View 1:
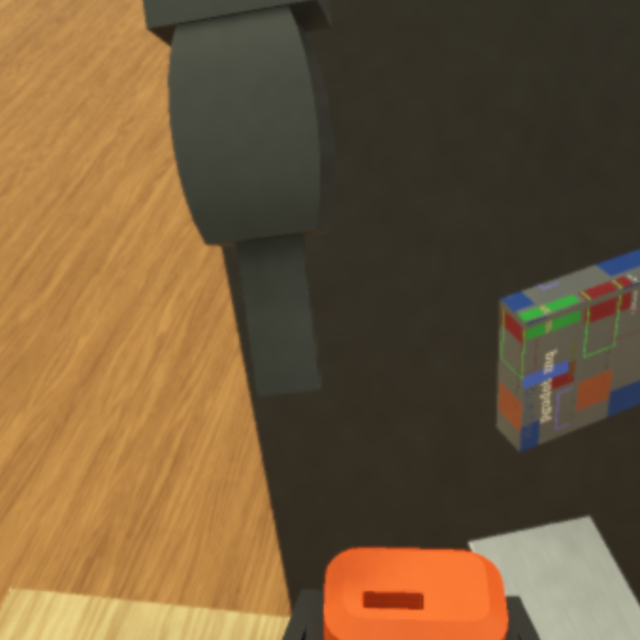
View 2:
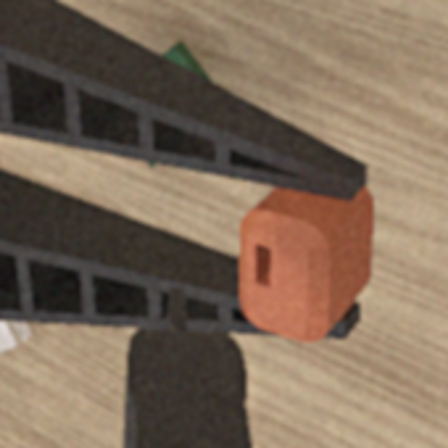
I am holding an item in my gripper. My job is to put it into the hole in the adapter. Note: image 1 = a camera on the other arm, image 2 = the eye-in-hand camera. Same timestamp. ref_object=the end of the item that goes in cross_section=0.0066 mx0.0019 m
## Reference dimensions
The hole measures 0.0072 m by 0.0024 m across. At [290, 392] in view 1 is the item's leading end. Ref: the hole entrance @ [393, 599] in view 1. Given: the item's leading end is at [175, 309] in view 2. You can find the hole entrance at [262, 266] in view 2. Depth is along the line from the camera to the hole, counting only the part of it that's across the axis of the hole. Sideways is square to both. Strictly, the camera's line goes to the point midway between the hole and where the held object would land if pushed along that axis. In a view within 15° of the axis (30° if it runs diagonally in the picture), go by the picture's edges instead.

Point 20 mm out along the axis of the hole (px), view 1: [400, 481]
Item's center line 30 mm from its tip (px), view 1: [251, 93]
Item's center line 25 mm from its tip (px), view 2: [182, 413]
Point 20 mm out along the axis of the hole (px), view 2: [194, 336]
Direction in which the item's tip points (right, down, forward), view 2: [0.05, -0.40, 0.92]
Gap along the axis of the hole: 29 mm
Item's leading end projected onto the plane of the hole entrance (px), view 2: [281, 205]
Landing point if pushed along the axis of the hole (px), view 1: [297, 575]
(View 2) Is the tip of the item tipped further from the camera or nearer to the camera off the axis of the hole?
Further
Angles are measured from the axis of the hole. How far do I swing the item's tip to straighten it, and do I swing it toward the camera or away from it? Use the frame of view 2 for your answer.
27.4°, toward the camera
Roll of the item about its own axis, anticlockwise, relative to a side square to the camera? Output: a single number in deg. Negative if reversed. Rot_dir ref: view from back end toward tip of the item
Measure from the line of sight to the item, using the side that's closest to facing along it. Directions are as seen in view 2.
-6.7
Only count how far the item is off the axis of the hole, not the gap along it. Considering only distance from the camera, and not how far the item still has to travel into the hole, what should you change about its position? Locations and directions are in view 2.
Move it farther from the camera
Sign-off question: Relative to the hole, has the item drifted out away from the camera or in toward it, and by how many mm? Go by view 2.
In toward the camera, 11 mm
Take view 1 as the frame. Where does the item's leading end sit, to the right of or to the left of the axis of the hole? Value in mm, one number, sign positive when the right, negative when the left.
-12
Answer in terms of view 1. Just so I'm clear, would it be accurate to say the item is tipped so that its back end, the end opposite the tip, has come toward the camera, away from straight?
No
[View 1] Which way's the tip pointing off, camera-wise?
Toward the camera.
